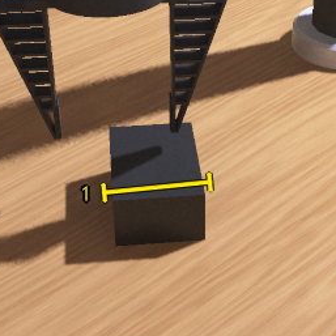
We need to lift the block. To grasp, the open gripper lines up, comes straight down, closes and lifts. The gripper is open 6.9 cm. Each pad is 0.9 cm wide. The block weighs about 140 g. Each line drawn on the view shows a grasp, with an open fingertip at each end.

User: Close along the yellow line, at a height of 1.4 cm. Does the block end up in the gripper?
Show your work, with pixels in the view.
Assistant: Open fingertips: (104, 192) and (209, 181)
Way in: clear.
The fingers overlap it by 2.1 cm from their tips.
Width at the pads: 5.5 cm
Once gripped, the pads press on it head-on.
Weight: about 140 g
Center of mass: (155, 181), 0.3 cm horizontally from the middle of where it's gripped
The pads can hold that.
Answer: Yes.
